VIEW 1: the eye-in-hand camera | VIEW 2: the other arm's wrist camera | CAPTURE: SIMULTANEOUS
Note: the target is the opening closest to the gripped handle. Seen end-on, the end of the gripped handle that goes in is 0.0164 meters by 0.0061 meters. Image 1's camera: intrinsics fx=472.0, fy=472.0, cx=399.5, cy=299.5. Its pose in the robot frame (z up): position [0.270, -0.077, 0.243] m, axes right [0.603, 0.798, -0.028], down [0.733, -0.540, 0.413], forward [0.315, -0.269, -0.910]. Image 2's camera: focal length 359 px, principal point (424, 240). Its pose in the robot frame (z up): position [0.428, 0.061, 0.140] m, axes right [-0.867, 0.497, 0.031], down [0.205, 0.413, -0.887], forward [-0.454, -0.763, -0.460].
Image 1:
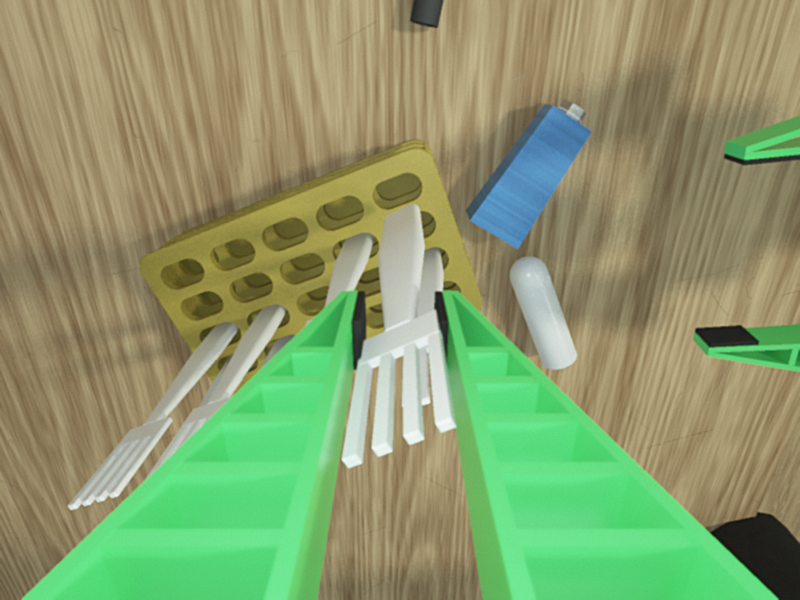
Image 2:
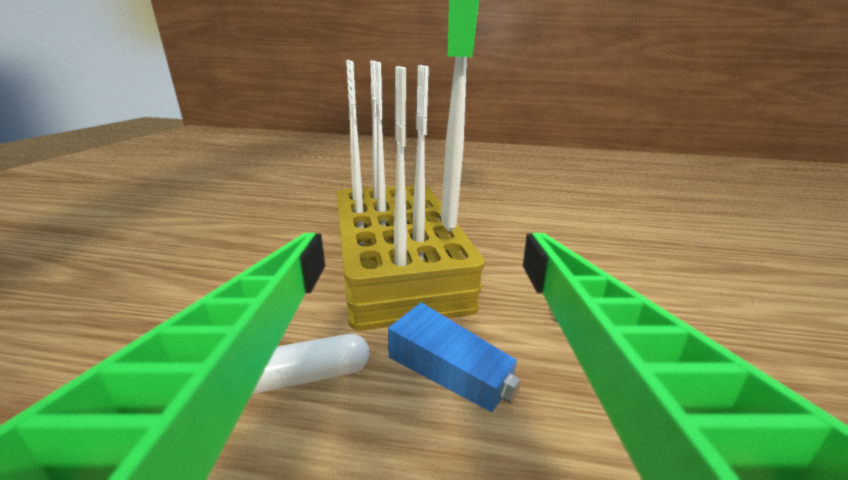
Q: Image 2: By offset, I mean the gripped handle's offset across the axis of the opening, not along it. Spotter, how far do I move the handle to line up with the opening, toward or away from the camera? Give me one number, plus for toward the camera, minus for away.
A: -2.4 mm
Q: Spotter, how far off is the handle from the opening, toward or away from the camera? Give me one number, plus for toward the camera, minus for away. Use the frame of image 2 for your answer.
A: +2.4 mm
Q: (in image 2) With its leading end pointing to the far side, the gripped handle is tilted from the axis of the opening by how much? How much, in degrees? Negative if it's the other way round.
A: 1
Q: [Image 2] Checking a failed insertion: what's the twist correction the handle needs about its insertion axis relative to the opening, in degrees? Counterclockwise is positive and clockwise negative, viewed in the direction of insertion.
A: -5°
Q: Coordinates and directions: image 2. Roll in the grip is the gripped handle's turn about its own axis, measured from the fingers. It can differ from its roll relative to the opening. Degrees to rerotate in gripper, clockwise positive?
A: +26°
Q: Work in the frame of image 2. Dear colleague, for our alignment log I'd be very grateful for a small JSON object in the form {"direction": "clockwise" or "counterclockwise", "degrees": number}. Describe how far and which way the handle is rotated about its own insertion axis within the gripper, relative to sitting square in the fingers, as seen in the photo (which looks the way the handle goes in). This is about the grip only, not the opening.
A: {"direction": "counterclockwise", "degrees": 26}
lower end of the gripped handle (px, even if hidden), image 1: (401, 214)
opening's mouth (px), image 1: (397, 191)
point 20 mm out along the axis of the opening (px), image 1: (395, 201)
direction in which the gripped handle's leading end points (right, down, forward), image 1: [0.01, -0.41, 0.91]
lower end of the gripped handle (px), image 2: (448, 227)
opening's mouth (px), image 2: (455, 251)
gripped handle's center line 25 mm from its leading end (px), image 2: (450, 191)
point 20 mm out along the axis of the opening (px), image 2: (457, 224)
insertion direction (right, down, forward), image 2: [-0.03, 0.89, 0.46]
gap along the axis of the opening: 18.0 mm
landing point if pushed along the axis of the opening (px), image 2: (446, 252)
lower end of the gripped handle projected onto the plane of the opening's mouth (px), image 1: (402, 204)
